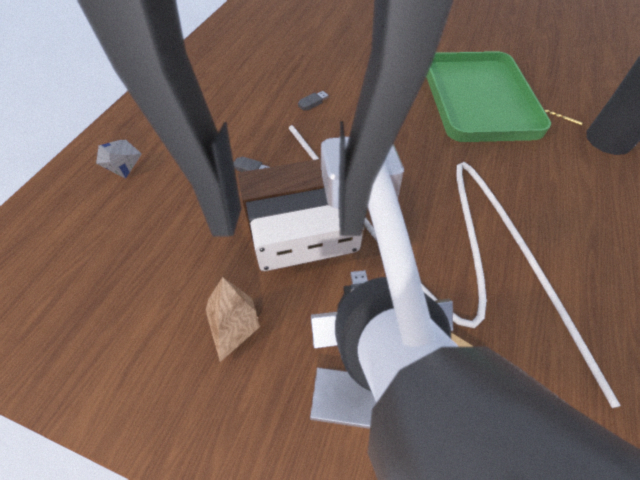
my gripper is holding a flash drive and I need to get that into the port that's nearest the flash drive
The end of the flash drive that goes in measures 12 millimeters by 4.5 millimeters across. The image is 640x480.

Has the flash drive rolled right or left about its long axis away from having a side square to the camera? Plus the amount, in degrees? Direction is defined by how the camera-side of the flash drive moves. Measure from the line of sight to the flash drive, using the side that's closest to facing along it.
Hard to tell from this view: probably between 9.0° left and 23.0° right. A closer look or another angle would help.
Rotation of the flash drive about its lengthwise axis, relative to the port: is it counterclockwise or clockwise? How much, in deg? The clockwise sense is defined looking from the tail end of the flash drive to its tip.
Unclear from this view: somewhere between 11.0° clockwise and 21.0° counterclockwise. I'd look again from closer, or from another side.
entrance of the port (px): [345, 239]
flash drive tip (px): [357, 272]
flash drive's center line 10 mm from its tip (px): [360, 283]
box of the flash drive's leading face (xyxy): [350, 270, 365, 274]
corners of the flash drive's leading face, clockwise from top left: [350, 271], [365, 270], [364, 273], [350, 274]
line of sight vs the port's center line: 58.5°
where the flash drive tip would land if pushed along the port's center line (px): [345, 238]
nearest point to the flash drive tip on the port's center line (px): [357, 274]
